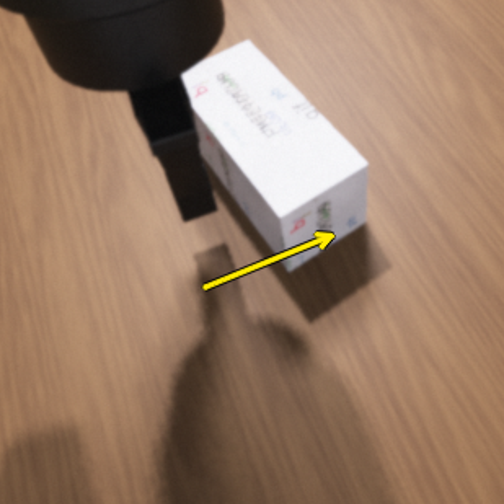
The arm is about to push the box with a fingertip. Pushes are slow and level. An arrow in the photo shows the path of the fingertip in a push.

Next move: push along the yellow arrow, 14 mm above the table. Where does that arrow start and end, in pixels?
From [205, 287] to [331, 235]

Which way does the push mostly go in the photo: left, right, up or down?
right

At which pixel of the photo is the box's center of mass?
[267, 148]

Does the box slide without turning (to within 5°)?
No.
